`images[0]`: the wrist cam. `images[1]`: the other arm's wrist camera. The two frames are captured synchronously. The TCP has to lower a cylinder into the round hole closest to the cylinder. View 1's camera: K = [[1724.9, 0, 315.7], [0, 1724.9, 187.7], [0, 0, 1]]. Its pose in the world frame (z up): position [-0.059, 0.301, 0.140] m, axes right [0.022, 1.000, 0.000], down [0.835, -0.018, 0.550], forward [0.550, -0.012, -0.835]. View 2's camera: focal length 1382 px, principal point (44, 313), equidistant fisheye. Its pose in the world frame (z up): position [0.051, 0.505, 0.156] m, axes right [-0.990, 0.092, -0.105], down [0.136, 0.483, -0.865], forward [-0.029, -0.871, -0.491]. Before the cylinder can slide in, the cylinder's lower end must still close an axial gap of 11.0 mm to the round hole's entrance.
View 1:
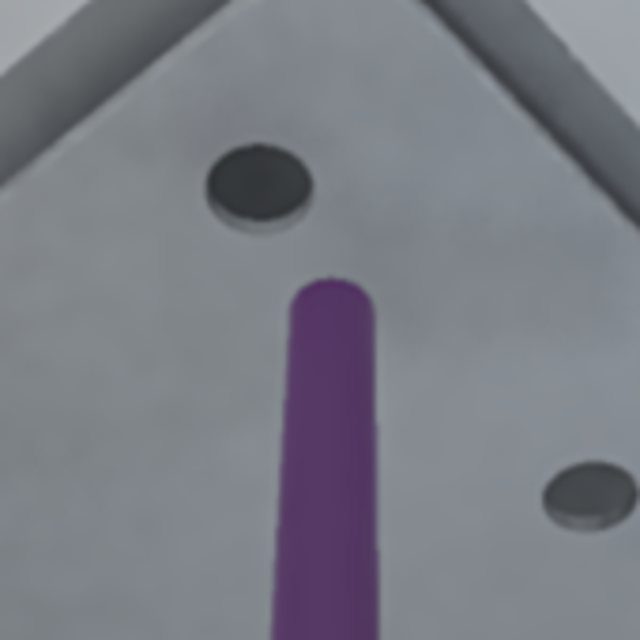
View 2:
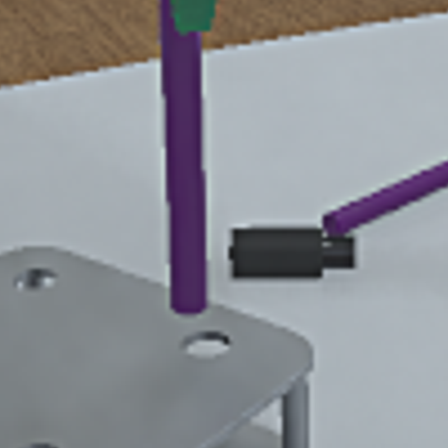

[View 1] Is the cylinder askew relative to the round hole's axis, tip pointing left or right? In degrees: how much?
right, 1 deg
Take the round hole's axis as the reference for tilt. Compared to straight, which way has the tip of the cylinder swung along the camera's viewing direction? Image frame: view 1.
Away from the camera
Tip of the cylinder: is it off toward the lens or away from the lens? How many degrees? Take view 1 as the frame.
Away from the lens, 2°
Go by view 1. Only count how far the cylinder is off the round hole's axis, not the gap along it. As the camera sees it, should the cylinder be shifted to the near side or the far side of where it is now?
the near side
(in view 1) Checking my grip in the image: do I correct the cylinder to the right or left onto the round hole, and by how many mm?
Left, 5.7 mm
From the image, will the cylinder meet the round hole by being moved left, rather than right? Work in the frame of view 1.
Yes
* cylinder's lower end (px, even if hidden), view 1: (332, 309)
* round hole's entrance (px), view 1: (259, 190)
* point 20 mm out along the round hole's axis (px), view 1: (251, 350)
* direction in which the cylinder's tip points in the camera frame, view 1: [0.02, -0.52, 0.85]
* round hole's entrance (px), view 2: (206, 343)
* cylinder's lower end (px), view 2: (189, 308)
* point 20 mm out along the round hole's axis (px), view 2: (200, 245)
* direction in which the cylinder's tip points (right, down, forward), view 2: [0.07, 0.88, 0.47]
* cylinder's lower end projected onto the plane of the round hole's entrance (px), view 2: (192, 362)
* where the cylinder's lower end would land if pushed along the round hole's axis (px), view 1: (331, 226)
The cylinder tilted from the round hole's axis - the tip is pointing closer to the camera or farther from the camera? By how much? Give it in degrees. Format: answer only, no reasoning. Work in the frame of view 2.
closer, 1 deg
